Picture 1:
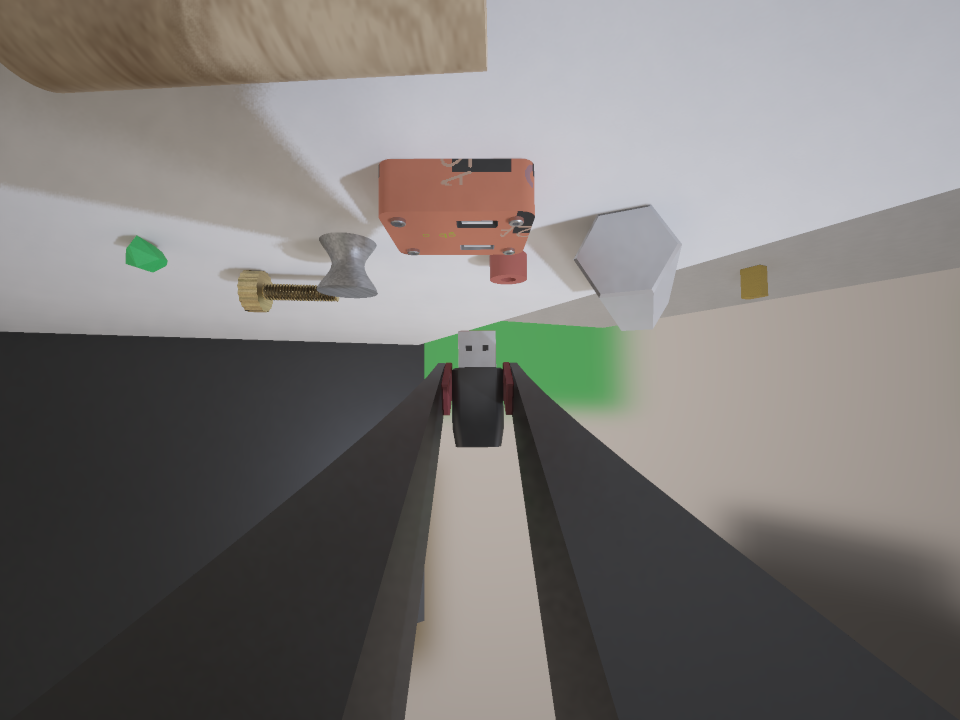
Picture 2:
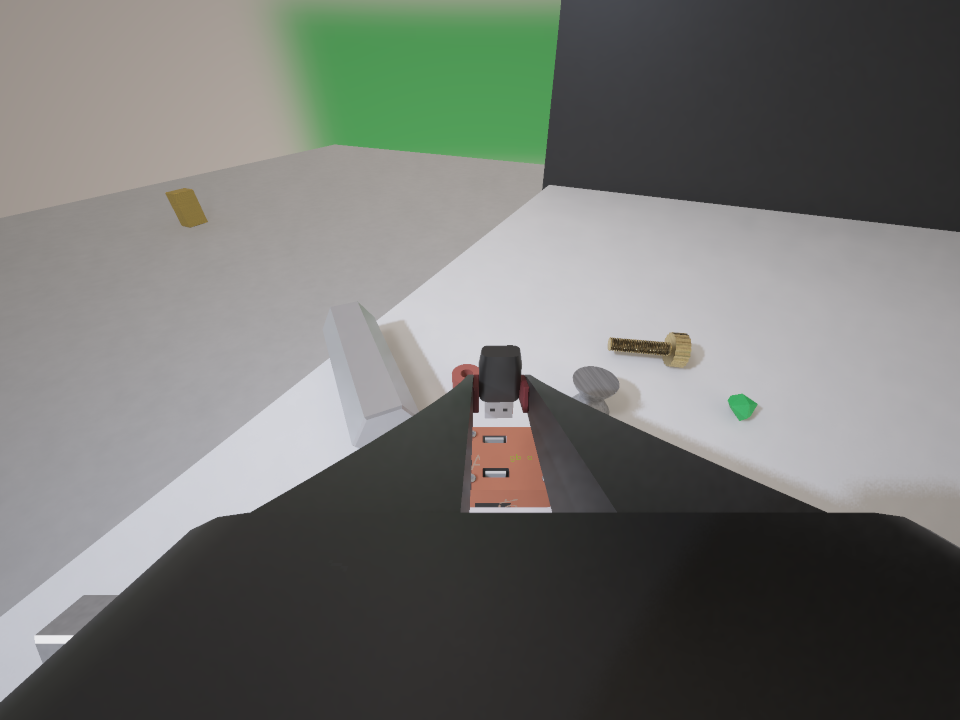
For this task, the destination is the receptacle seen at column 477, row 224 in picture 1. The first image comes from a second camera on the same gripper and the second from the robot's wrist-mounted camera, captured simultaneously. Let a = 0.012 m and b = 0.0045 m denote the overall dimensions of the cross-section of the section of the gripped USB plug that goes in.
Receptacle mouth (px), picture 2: (495, 472)
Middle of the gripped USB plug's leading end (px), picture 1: (476, 331)
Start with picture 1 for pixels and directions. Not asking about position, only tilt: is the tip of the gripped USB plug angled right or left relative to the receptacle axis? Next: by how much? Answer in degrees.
0 deg
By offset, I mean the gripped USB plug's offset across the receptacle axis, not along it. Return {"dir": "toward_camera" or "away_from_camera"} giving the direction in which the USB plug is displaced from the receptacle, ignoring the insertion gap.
{"dir": "away_from_camera"}
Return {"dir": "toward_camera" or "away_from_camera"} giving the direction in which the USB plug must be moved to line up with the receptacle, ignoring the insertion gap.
{"dir": "toward_camera"}
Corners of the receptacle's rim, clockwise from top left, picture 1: (456, 220), (498, 220), (497, 227), (457, 228)
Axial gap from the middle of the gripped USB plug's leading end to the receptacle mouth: 32 mm
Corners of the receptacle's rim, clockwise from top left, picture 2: (482, 467), (509, 467), (509, 477), (482, 477)
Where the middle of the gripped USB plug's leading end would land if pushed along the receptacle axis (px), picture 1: (476, 233)
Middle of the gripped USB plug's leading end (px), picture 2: (498, 414)
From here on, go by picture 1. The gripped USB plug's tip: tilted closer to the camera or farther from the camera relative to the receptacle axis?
Farther
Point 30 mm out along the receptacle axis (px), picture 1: (478, 320)
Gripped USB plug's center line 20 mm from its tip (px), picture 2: (499, 382)
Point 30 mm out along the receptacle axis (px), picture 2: (497, 431)
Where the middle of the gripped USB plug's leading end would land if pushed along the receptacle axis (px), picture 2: (496, 459)
